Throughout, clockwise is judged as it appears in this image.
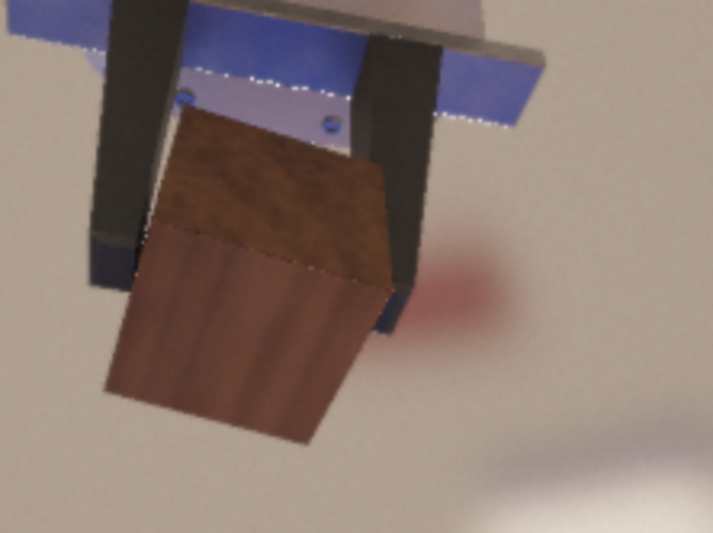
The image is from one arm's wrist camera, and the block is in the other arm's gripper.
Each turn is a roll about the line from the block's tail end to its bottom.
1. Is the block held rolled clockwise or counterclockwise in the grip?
clockwise
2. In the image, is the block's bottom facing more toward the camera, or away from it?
toward
